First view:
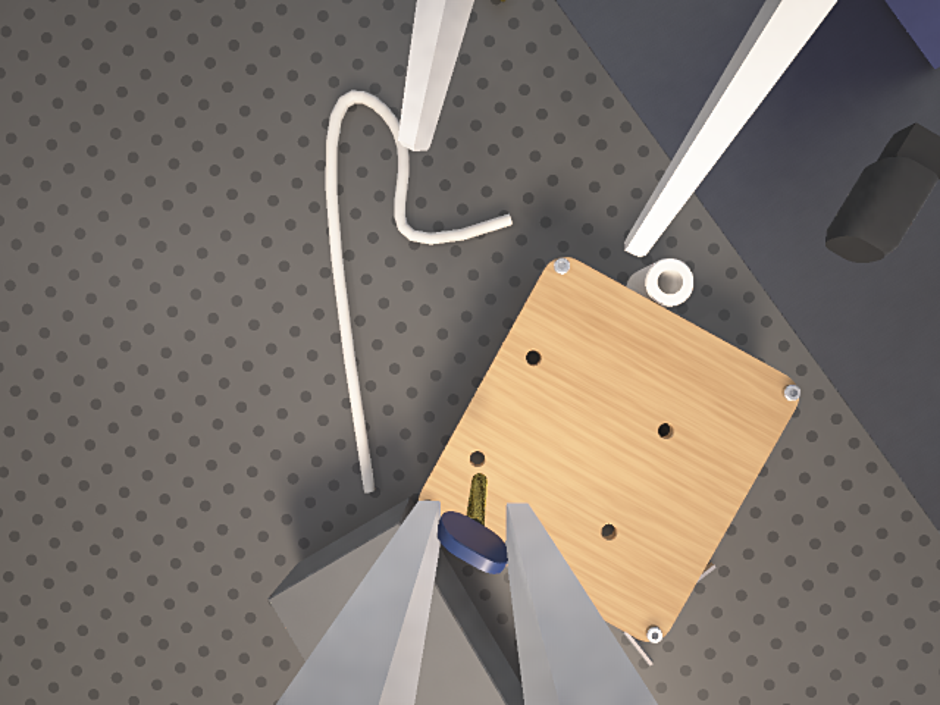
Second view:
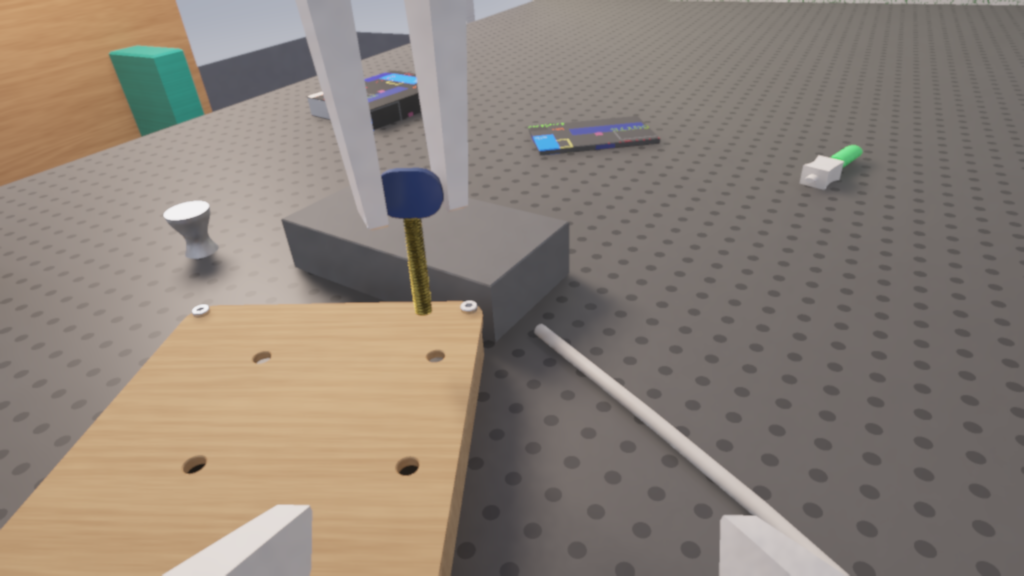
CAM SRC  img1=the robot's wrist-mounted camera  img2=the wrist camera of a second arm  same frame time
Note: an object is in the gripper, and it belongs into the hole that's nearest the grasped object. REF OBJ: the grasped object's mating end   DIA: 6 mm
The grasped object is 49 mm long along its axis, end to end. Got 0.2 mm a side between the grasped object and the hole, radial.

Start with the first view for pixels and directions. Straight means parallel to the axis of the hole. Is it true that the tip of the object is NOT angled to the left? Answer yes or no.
yes
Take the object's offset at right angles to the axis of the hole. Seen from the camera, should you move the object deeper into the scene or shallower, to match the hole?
Shallower
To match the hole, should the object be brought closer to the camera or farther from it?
Closer
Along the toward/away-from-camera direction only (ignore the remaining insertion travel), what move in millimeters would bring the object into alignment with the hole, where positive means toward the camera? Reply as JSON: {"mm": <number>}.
{"mm": 4}
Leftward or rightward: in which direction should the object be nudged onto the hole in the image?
Leftward
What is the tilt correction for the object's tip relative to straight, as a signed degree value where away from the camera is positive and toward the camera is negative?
+4°
